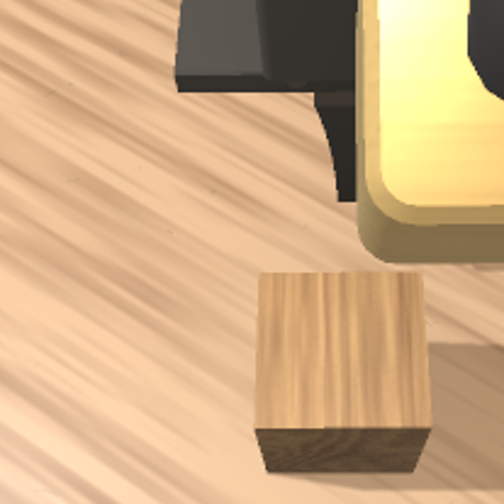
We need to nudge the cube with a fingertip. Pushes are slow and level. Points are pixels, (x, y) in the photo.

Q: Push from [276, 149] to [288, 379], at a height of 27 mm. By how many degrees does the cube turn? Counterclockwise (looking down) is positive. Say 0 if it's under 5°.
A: 25

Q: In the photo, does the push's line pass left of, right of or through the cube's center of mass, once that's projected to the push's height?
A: Left of it

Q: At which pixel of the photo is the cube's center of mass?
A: [340, 378]

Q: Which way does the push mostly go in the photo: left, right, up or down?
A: down
